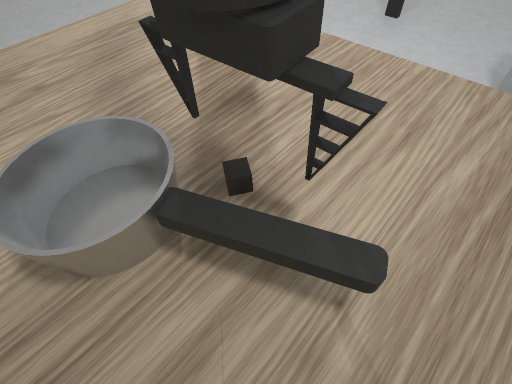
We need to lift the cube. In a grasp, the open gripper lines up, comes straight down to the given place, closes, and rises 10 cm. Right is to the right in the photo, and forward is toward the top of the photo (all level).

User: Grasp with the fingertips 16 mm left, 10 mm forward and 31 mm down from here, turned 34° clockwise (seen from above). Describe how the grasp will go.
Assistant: It's held firmly, and lifts cleanly.
